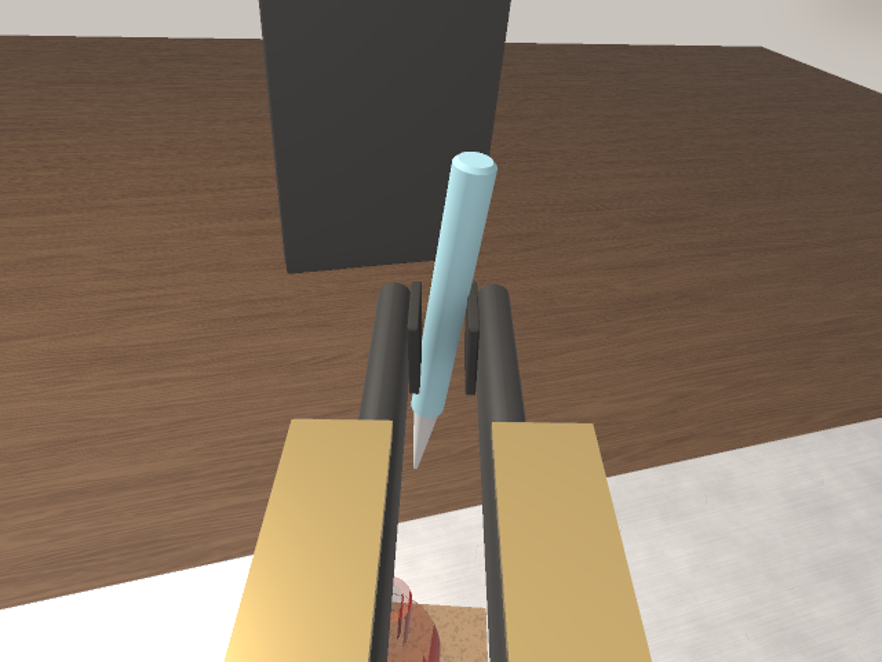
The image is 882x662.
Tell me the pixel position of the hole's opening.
(388, 598)
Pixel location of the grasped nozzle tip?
(415, 466)
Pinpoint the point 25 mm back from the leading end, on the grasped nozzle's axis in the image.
(425, 414)
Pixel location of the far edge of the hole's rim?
(389, 584)
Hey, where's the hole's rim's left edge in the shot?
(374, 597)
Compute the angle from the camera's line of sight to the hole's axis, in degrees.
26
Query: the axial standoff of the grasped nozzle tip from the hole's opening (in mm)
84.4
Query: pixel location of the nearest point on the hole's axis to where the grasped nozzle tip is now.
(396, 465)
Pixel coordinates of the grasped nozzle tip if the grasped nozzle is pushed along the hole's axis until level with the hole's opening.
(403, 599)
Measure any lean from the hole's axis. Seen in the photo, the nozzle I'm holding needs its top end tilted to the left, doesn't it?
Yes
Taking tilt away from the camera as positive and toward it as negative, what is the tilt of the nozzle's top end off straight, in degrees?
-2°
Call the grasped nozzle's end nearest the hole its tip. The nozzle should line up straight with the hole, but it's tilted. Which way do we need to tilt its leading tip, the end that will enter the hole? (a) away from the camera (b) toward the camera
b
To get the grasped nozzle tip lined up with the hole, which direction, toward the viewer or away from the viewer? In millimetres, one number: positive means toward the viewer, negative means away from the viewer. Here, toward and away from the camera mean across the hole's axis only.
-0.1
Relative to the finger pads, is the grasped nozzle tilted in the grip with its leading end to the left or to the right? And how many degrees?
8 deg left
